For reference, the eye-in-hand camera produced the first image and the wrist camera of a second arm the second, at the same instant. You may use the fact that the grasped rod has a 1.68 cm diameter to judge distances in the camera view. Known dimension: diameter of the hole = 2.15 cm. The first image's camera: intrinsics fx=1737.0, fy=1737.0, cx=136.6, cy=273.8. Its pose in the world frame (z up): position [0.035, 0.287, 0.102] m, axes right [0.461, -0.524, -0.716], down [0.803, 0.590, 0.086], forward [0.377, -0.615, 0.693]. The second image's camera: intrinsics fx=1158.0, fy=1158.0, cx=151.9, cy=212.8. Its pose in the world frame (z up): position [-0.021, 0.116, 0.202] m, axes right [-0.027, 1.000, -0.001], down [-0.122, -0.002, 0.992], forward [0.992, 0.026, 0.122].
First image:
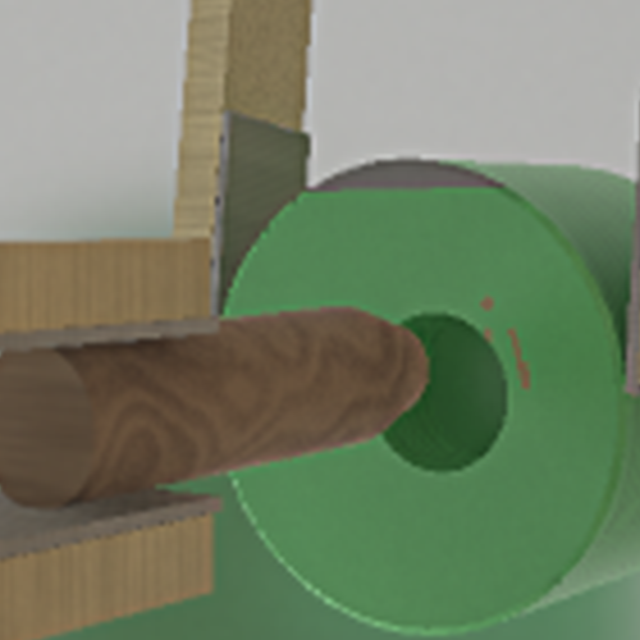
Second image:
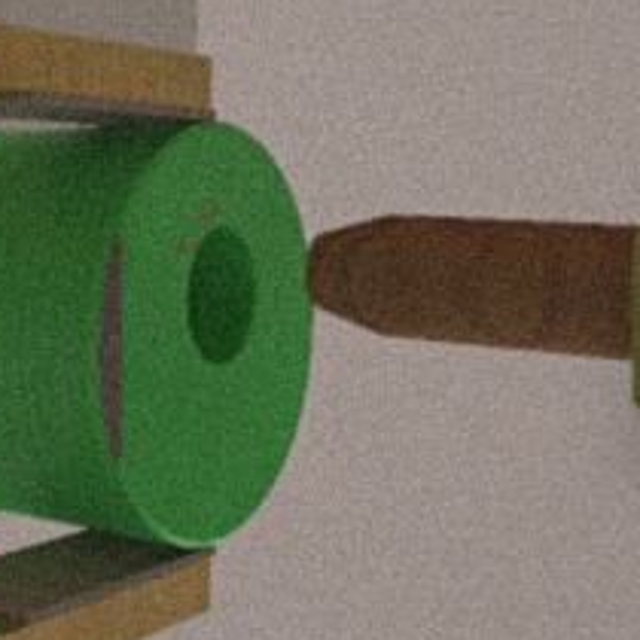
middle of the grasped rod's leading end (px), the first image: [391, 366]
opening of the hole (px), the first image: [436, 392]
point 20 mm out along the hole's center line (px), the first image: [353, 405]
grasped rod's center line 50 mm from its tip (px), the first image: [116, 412]
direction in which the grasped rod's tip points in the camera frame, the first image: [0.67, -0.05, 0.74]
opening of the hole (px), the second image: [222, 295]
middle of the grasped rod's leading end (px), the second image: [320, 270]
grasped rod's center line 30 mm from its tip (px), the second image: [538, 286]
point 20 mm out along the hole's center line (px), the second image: [343, 301]
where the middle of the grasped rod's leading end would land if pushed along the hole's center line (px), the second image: [206, 266]
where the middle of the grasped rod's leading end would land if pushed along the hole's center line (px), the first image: [466, 357]
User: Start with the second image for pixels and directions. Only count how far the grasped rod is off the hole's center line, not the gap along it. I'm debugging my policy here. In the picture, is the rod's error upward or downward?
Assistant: Upward
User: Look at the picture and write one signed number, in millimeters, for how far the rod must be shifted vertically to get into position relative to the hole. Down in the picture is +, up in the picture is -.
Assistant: +4.3 mm
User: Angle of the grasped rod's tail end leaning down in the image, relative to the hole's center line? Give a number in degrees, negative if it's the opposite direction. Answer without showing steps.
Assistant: 2
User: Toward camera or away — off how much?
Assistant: 5.3 mm toward the camera.
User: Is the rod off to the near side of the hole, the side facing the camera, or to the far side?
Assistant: near
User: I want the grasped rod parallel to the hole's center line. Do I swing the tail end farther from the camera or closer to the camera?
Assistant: closer
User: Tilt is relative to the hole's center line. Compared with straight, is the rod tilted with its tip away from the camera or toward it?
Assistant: It's tilted with its tip toward the camera.
